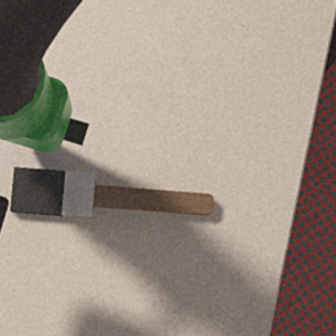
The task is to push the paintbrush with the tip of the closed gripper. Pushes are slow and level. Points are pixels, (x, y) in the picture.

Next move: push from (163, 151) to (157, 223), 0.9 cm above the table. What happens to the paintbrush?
It slides, and turns clockwise by about 20° (seen from above).
